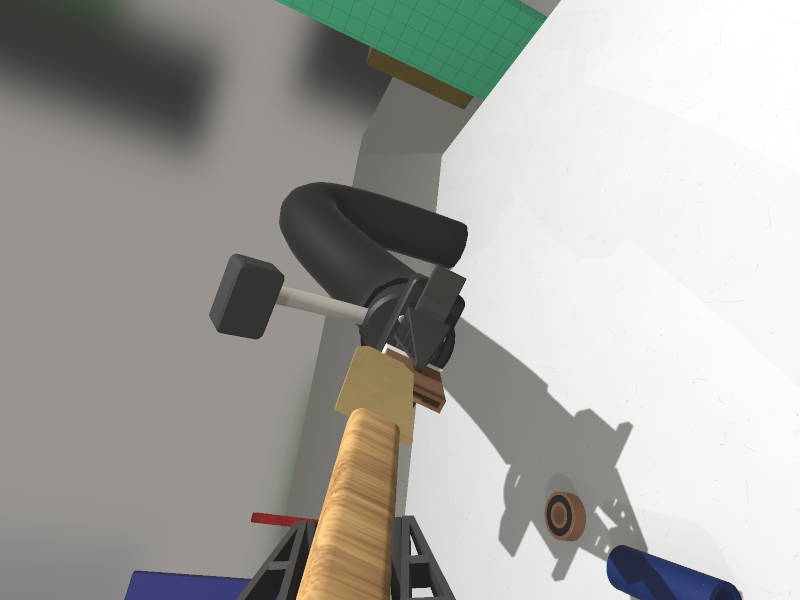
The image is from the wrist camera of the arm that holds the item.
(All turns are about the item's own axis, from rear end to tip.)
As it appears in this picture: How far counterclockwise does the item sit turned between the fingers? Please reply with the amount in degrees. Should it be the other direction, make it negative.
-31
